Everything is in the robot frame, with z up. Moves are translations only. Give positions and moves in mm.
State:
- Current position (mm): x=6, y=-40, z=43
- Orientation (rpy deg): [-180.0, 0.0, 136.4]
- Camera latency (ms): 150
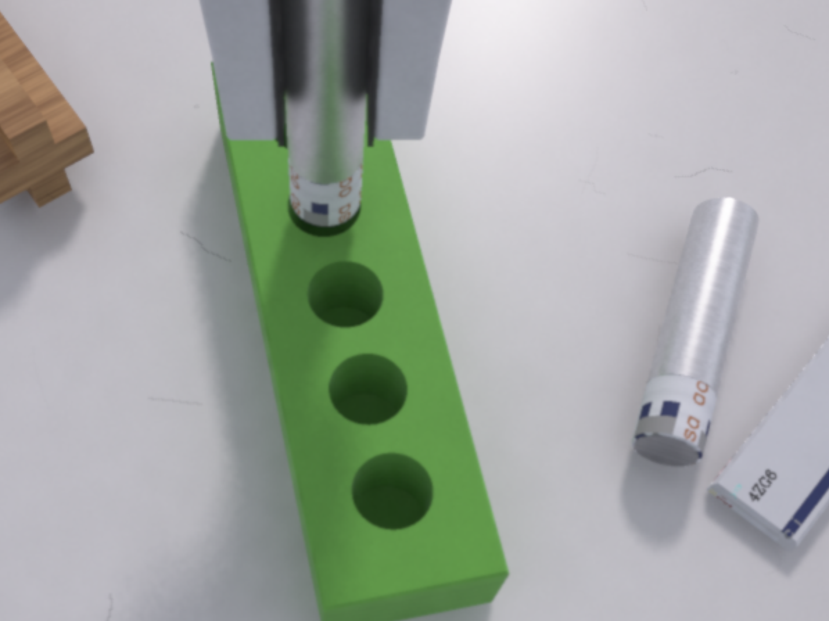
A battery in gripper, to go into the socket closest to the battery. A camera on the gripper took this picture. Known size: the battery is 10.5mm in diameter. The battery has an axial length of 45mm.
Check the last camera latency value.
150 ms
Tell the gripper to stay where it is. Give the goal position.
x=6, y=-40, z=43
